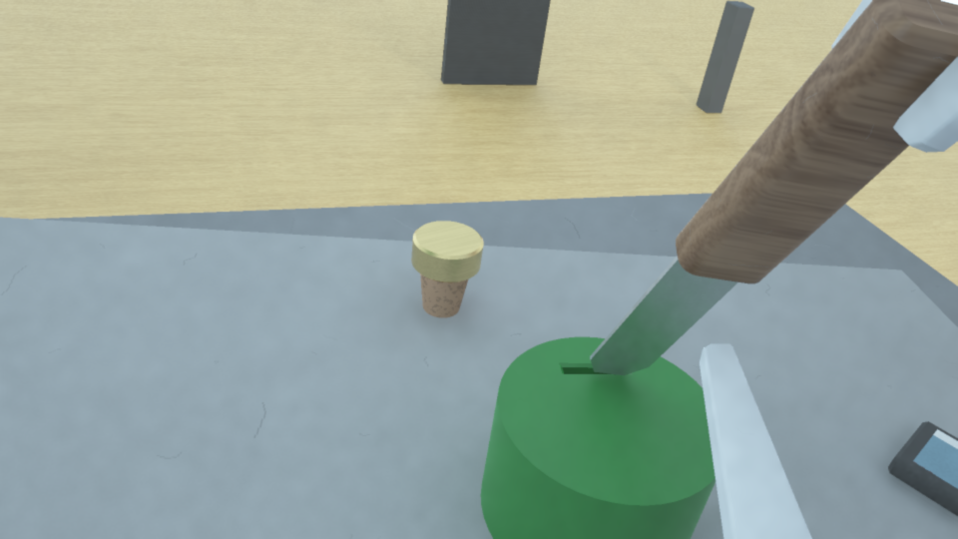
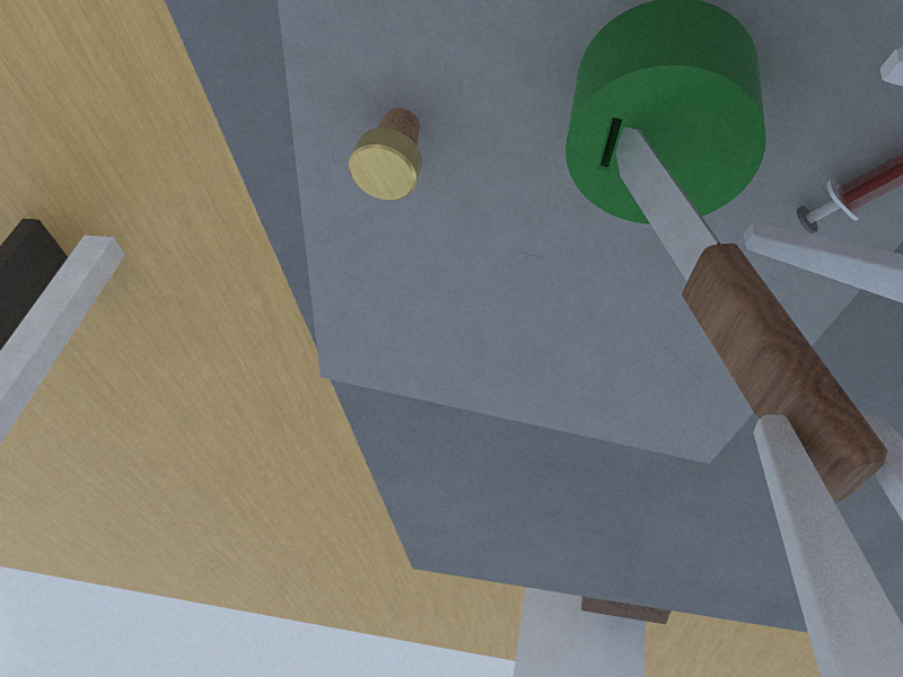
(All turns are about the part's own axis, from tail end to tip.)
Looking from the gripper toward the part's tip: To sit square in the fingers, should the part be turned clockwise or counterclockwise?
Counterclockwise

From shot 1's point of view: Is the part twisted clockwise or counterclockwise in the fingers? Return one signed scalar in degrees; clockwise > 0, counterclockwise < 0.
7
